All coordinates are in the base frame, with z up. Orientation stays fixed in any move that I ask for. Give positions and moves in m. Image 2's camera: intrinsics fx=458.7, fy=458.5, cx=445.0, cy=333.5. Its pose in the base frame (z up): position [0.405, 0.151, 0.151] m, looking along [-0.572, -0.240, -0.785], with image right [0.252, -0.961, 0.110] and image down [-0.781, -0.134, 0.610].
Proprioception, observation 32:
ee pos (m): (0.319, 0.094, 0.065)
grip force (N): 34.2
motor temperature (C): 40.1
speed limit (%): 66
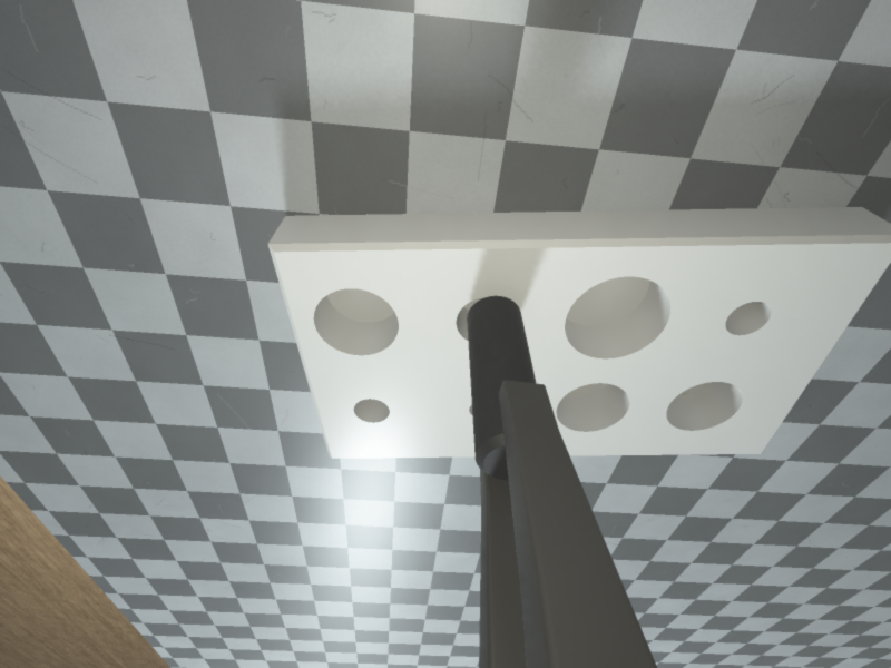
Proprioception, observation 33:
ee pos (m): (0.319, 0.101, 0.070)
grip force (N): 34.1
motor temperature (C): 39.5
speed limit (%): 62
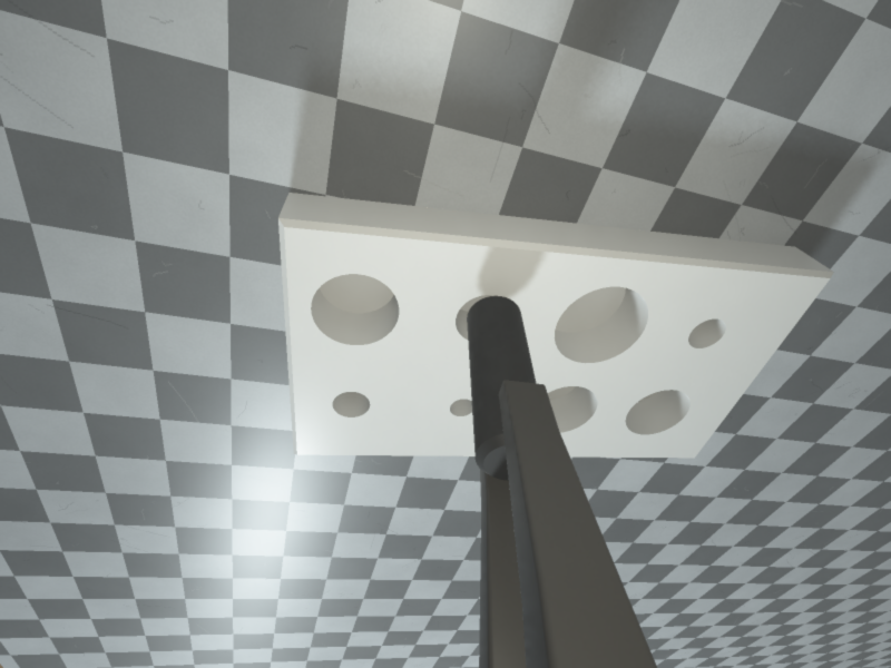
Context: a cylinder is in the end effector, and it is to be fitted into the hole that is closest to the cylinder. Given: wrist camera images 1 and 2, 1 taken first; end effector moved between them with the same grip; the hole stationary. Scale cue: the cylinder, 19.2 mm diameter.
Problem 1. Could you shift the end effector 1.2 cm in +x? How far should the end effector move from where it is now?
(0.012, 0.000, 0.000)
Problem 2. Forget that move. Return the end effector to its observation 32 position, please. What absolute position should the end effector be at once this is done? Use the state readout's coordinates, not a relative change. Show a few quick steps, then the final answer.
Now at (0.319, 0.101, 0.070)
Move by (0.000, -0.007, -0.005)
x: 0.319 + 0.000 = 0.319
y: 0.101 - 0.007 = 0.094
z: 0.070 - 0.005 = 0.065
Final answer: (0.319, 0.094, 0.065)
